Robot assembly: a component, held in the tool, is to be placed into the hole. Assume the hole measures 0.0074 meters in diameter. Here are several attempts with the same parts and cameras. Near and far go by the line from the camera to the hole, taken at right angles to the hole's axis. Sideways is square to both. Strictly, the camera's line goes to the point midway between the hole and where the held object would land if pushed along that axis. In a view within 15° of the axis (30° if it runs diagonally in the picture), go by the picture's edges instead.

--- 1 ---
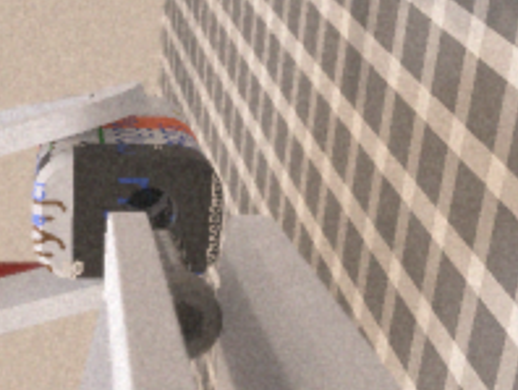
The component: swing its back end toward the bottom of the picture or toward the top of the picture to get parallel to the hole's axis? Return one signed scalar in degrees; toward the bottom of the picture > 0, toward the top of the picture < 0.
0.0
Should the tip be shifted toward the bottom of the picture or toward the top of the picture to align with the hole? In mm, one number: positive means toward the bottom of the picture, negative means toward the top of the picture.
0.0

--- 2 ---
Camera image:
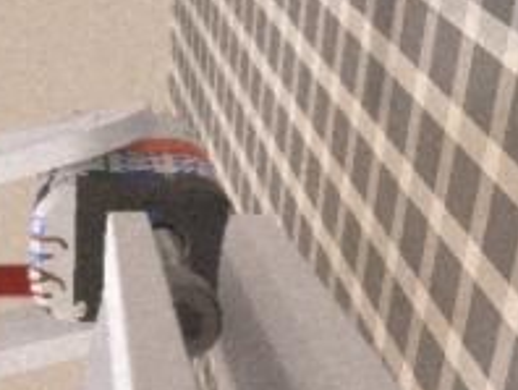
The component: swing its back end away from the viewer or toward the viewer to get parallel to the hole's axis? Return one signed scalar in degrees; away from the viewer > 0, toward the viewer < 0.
-0.1
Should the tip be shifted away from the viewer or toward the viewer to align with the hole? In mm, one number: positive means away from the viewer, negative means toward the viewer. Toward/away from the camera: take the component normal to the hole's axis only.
+0.7

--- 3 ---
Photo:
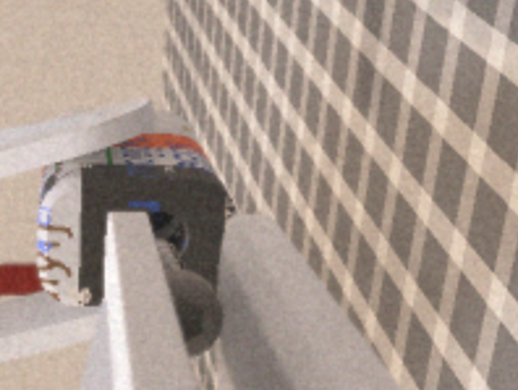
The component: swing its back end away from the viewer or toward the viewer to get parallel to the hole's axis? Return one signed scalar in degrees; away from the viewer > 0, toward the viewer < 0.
+3.2
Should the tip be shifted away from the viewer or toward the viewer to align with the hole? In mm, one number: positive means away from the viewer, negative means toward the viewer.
+0.4

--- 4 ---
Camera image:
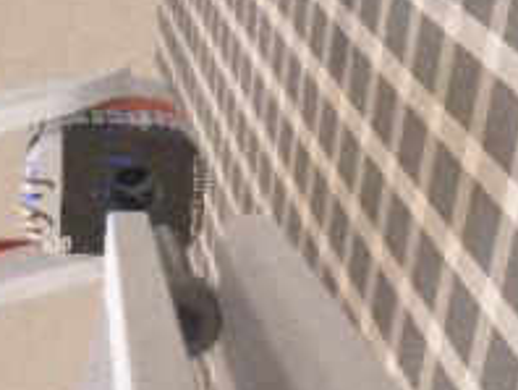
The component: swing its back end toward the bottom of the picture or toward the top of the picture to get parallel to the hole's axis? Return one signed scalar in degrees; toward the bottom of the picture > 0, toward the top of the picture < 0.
-0.2
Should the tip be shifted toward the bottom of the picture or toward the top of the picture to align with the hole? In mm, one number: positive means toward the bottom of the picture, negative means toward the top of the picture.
-0.3

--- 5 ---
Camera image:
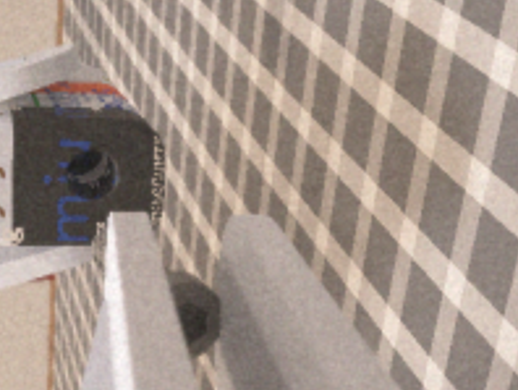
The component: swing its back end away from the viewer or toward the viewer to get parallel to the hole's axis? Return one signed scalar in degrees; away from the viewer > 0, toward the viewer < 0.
-4.4
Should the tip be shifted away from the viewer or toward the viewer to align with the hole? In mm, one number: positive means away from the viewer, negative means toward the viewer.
-5.0

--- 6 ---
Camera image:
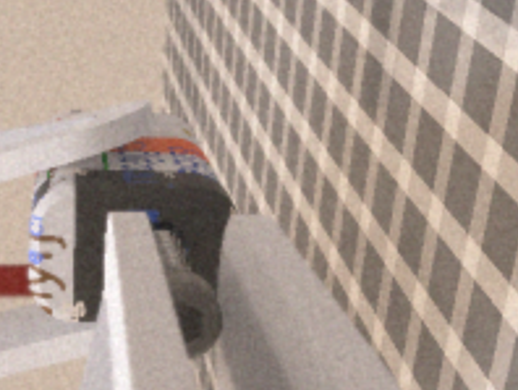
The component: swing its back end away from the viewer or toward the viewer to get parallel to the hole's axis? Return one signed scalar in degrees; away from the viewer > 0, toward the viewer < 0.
+0.3
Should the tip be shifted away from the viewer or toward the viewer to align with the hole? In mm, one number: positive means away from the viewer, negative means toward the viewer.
+0.1

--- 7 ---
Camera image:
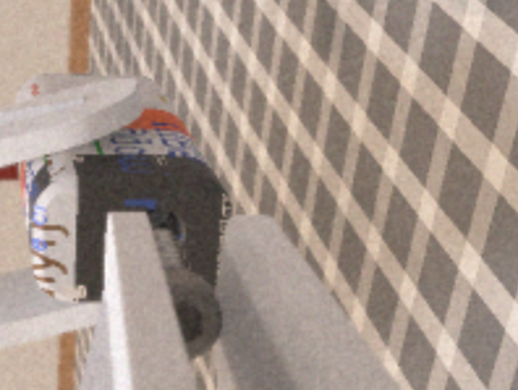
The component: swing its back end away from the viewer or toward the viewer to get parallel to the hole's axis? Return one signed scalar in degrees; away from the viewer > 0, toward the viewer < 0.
+7.2
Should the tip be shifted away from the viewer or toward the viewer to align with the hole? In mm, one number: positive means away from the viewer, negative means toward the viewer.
+2.1

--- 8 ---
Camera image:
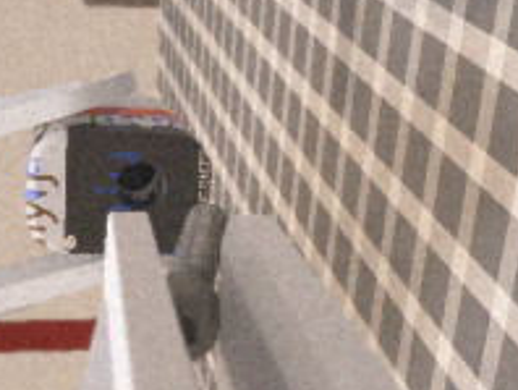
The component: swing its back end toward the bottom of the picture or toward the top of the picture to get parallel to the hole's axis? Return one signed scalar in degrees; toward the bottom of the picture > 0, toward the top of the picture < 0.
-12.3
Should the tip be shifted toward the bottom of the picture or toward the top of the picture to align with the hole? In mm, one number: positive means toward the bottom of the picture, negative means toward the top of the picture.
0.0
